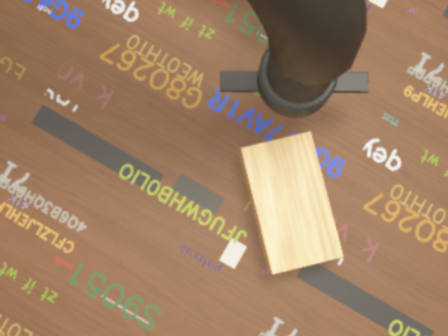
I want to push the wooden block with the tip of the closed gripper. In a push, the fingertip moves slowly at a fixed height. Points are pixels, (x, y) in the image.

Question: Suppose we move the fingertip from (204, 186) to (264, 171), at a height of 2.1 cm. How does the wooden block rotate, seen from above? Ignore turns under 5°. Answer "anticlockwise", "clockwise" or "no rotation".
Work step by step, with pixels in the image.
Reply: In the image, it goes mostly right.
The center of mass is at (289, 203).
The push's line passes above the center of mass.
Pushing right, above the center of mass, turns it clockwise.
Answer: clockwise
